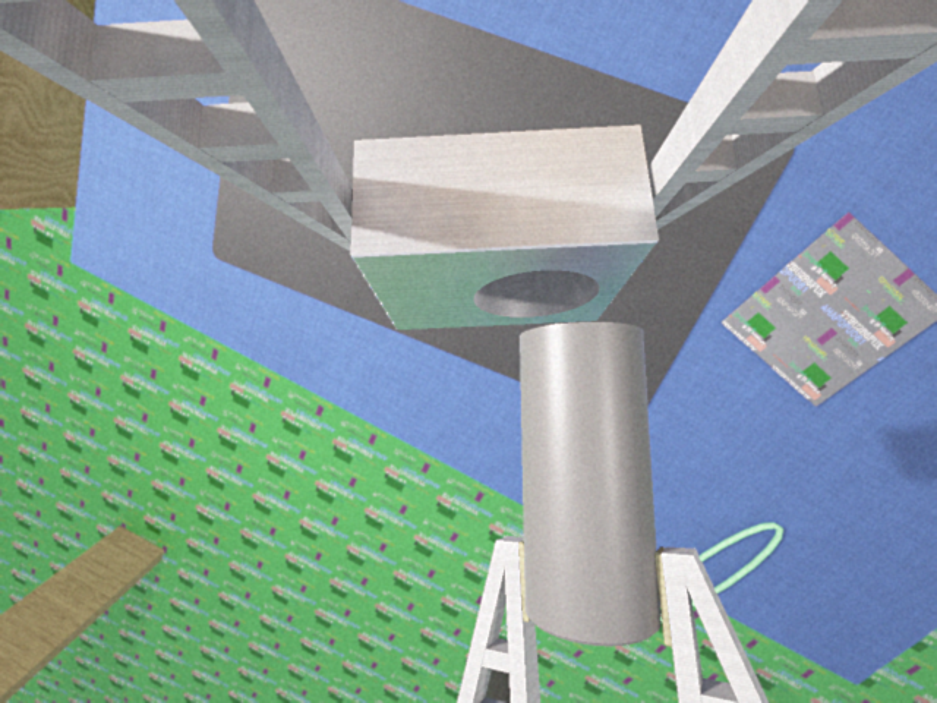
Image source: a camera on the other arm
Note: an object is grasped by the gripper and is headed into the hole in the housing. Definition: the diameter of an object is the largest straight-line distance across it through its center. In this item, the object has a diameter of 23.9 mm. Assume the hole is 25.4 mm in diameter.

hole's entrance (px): (535, 296)
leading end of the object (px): (579, 335)
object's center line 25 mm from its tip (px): (584, 462)
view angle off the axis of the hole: 68.9°
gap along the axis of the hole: 8.4 mm
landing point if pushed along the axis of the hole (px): (575, 295)
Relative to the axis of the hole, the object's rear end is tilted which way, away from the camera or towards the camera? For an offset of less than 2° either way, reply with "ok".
away
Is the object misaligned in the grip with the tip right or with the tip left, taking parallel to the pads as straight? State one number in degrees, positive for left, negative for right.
-3.5
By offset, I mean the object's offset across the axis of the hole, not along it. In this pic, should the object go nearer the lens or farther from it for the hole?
Nearer
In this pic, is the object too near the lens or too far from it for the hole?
Too far
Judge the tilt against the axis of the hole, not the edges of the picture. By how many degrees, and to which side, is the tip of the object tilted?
3.2° to the right
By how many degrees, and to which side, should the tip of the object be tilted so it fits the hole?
3.2° to the left
